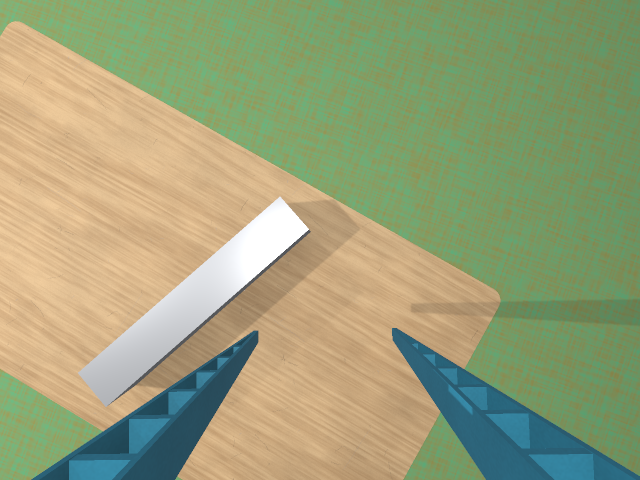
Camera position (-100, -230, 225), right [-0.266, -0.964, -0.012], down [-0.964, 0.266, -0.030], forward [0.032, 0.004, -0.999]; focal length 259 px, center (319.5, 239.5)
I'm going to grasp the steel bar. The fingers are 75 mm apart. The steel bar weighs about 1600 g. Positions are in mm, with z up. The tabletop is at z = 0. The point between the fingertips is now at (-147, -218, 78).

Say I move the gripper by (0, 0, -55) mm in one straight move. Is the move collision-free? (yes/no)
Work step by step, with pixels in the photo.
Path of the gripper's tip: (325, 334) to (324, 311)
Height above the table: 78 mm to 23 mm
Nothing is in the way.
Answer: yes

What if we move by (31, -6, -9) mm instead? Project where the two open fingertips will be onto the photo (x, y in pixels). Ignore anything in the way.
(258, 278) and (382, 276)

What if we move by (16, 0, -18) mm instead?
(258, 301) and (377, 299)
